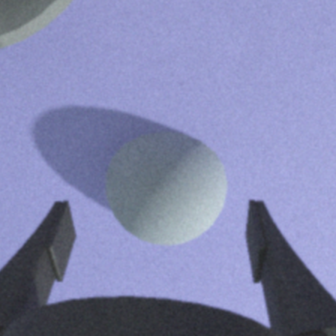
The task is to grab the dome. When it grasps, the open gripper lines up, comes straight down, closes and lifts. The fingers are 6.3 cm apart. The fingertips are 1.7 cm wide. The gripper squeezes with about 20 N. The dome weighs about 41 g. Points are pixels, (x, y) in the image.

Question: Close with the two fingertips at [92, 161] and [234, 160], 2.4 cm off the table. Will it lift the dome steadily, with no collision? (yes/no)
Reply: no
